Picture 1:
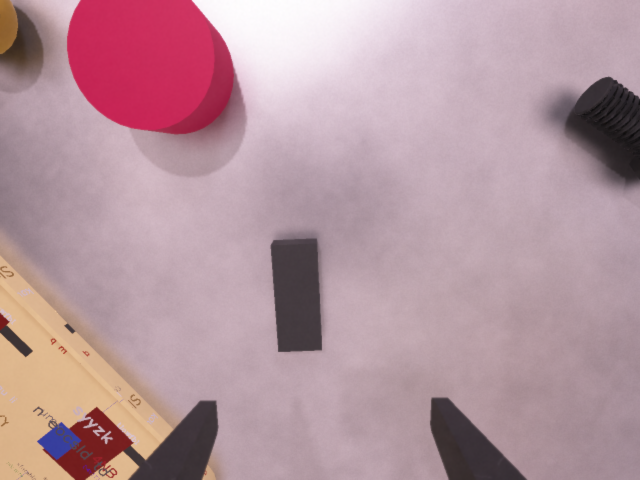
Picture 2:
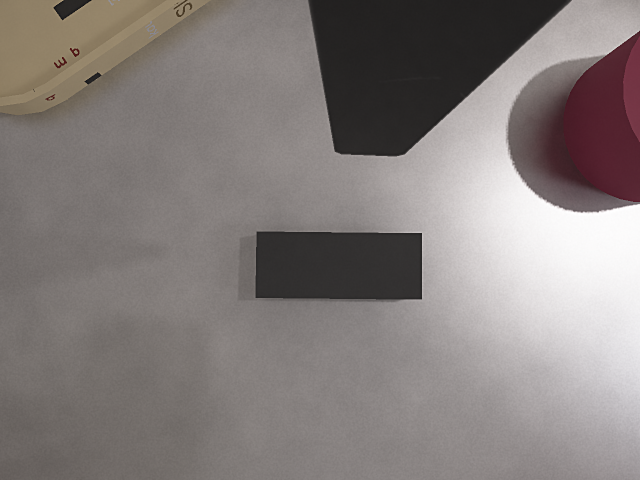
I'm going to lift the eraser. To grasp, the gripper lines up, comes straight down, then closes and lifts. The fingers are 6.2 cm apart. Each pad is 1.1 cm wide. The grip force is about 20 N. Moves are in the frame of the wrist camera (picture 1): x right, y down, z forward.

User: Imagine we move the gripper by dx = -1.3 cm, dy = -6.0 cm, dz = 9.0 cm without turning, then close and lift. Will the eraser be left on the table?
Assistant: Yes

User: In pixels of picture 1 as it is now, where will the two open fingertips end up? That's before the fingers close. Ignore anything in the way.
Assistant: (236, 222) and (357, 220)

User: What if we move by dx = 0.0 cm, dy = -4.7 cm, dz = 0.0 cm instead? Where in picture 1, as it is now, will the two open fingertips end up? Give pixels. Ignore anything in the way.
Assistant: (217, 251) and (430, 248)

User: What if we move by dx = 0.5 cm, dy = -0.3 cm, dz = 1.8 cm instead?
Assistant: (246, 382) and (431, 379)
